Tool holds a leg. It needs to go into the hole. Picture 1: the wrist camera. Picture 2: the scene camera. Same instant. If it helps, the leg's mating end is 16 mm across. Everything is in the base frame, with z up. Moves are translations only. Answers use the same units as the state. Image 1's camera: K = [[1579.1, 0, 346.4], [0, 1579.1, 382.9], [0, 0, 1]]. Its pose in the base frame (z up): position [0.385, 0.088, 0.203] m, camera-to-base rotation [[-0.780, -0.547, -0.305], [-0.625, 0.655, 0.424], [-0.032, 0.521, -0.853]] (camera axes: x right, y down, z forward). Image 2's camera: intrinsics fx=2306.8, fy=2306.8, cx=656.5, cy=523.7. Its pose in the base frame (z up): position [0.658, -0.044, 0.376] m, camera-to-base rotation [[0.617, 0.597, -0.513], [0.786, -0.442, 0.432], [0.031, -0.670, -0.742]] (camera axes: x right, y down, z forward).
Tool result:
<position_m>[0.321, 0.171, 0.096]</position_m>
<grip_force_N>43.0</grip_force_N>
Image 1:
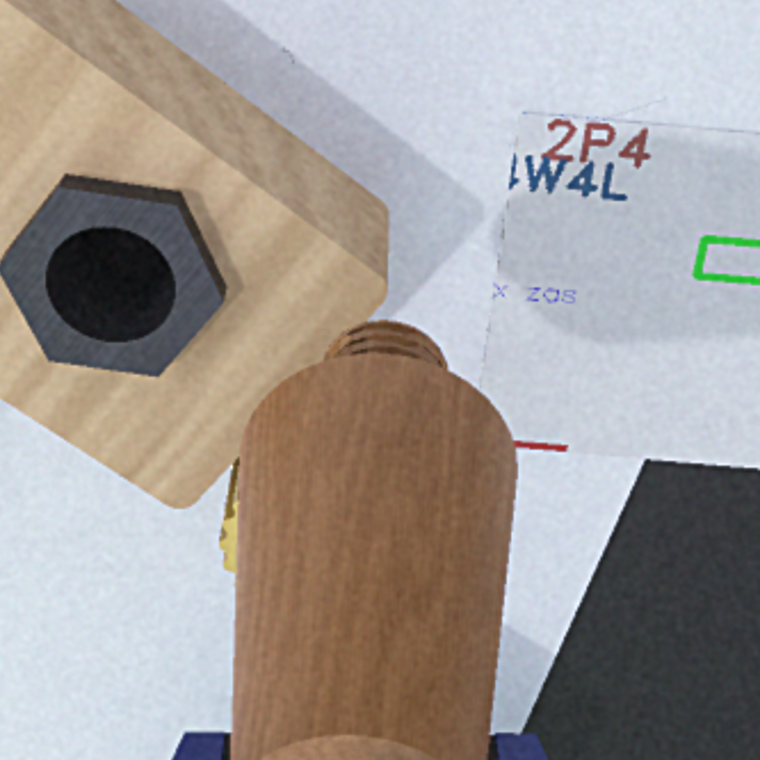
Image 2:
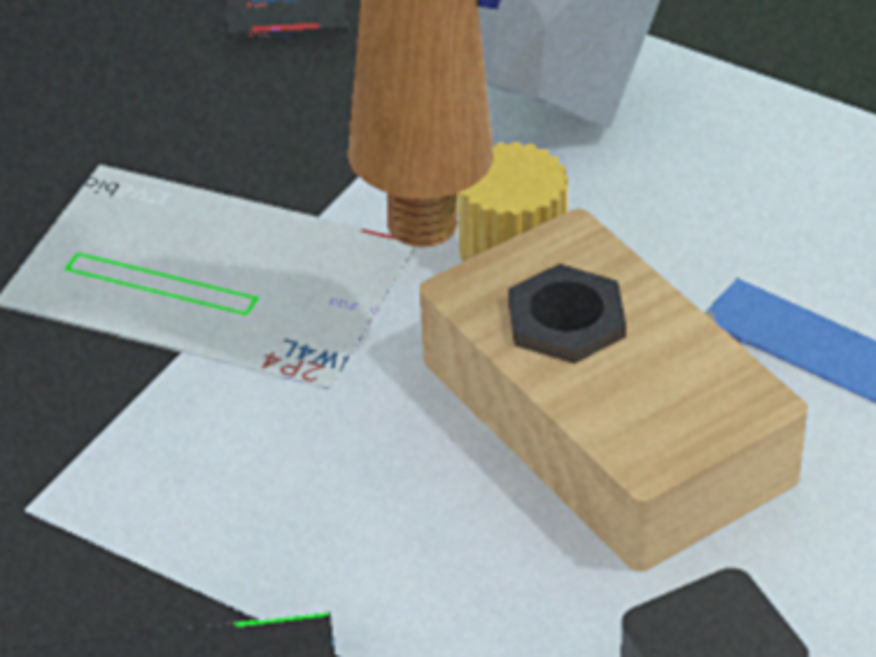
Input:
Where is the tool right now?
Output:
[0.321, 0.171, 0.096]
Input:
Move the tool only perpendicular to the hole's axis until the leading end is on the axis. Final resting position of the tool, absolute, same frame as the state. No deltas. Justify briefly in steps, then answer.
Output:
Now at [0.321, 0.171, 0.096]
Move by [0.031, 0.017, 0.000]
x: 0.321 + 0.031 = 0.352
y: 0.171 + 0.017 = 0.188
z: 0.096 + 0.000 = 0.096
Answer: [0.352, 0.188, 0.096]
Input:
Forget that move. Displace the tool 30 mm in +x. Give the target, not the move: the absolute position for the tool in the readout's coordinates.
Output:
[0.351, 0.171, 0.096]
